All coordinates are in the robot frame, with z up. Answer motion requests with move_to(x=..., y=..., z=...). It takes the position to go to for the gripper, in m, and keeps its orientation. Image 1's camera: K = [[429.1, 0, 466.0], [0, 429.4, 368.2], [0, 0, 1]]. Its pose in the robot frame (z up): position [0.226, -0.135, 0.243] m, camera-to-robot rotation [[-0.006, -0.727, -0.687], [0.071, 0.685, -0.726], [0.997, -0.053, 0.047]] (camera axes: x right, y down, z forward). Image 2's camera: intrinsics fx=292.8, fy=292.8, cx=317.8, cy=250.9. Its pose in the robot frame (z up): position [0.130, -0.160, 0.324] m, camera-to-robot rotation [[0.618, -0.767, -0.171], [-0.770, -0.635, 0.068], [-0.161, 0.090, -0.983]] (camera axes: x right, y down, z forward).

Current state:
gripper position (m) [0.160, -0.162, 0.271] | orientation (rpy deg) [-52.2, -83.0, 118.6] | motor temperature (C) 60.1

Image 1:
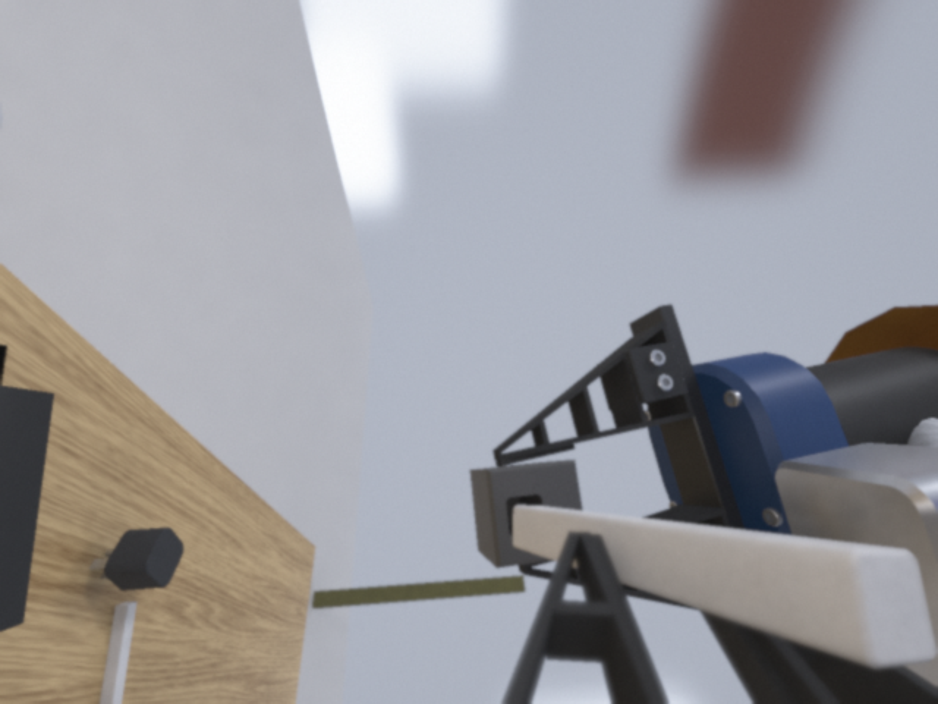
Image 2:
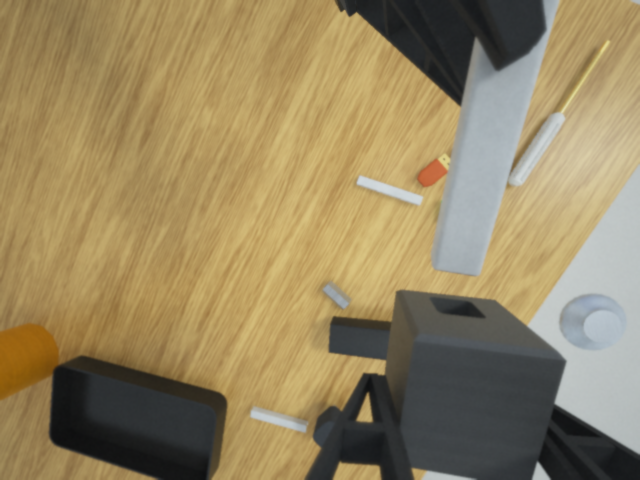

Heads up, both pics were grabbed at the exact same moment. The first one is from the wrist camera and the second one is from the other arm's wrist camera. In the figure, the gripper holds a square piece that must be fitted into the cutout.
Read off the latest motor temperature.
60.1 C
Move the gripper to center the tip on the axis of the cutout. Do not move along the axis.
move_to(x=0.161, y=-0.163, z=0.273)
